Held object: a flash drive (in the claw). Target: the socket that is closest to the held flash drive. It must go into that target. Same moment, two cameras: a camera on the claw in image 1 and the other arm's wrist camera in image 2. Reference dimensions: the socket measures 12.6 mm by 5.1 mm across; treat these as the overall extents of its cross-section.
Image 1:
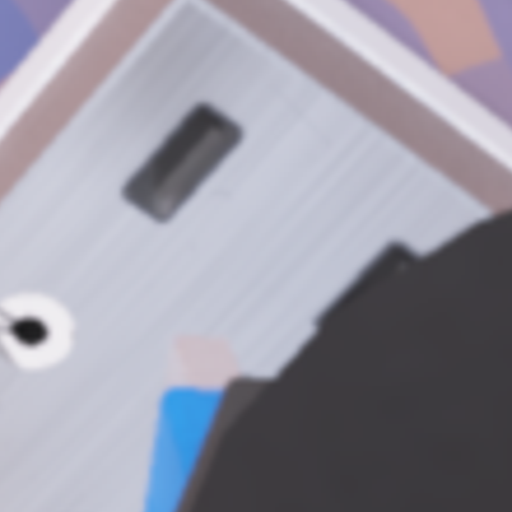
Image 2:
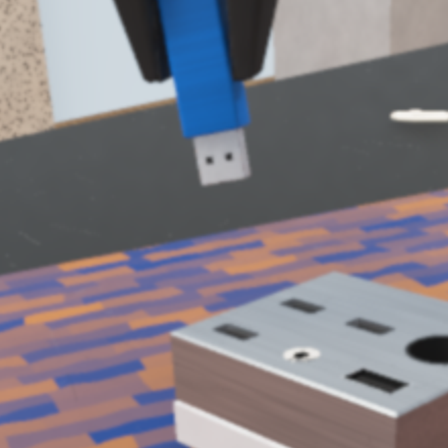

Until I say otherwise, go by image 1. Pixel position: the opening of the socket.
(182, 163)
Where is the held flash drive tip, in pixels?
(189, 403)
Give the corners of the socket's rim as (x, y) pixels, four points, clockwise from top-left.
(201, 105), (241, 133), (163, 219), (124, 192)
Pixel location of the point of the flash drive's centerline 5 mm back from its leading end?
(199, 433)
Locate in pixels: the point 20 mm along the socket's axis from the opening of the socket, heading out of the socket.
(186, 266)
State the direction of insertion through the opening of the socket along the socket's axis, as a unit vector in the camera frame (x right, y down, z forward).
[0.00, -0.37, 0.93]
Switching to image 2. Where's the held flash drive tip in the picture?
(226, 180)
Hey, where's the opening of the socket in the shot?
(235, 332)
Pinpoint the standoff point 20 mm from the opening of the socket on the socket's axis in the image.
(231, 260)
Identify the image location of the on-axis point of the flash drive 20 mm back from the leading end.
(211, 97)
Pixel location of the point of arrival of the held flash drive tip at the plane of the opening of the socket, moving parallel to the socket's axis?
(235, 332)
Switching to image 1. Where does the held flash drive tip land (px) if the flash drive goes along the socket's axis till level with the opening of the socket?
(179, 162)
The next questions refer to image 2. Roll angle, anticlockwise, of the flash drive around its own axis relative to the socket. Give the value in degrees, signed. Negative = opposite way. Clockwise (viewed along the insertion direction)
30
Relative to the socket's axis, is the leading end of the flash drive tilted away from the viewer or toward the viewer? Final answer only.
Toward
